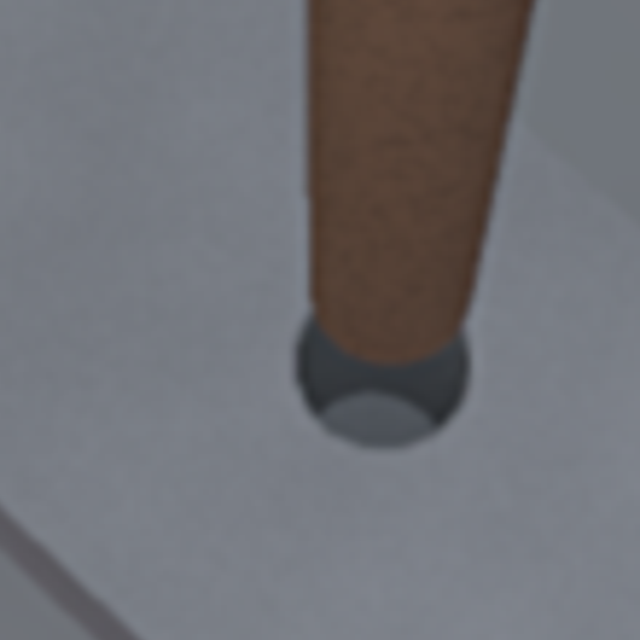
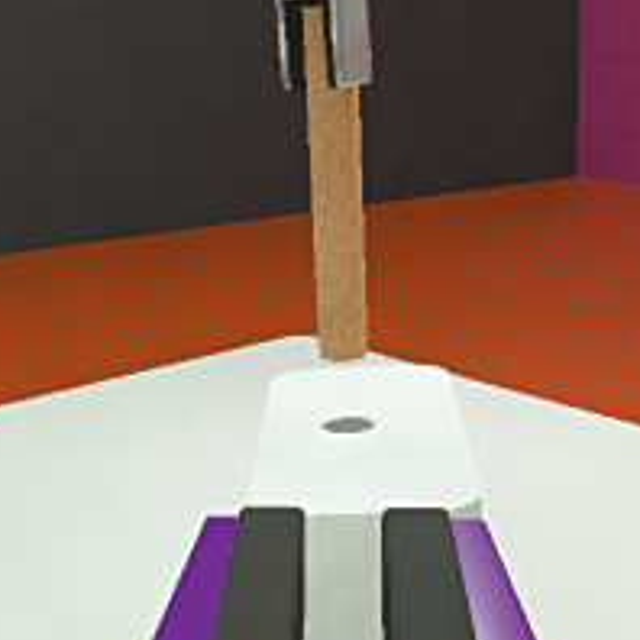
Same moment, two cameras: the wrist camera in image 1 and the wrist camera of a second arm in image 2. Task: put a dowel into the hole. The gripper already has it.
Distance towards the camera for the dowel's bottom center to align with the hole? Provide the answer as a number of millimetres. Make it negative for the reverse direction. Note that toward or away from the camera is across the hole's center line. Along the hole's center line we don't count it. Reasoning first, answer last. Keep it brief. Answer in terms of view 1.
View 1: bottom at [391, 283], hole at [383, 362]
View 2: bottom at [343, 355], hole at [348, 424]
Let g be the gap along the axis, d the offset away from view 1's camera, and s the offset to the right in view 1
s ≈ -0.1 mm
In view 1 it looks 6.0 mm out along the axis: 0.27 g + 0.96 d = 6.0
In view 2 it looks 18.2 mm out along the axis: 0.95 g - 0.19 d + 0.26 s = 18.2
Solving: g = 19.3 mm, d = 0.8 mm
=> 0.8

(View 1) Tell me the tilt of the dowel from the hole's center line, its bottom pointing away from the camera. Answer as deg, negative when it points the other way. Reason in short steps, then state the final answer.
Bottom at [391, 283]
50 mm back along its center line: [418, 18]
If it were straight, that would be at [419, 18]
The difference has a component of 0.1 px nearer to the camera
At about 16.36 px/mm, that's 0.1 / 16.36 = 0.0 mm
Its upper end leans asin(0.0 / 50) = 0° that way
=> 0
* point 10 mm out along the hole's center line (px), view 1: [387, 328]
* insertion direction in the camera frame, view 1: [-0.02, 0.30, 0.96]
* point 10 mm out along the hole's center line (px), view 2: [347, 388]
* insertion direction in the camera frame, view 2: [0.07, 0.94, 0.33]
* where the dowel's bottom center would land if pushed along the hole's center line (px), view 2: [346, 424]
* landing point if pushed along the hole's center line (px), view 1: [383, 353]
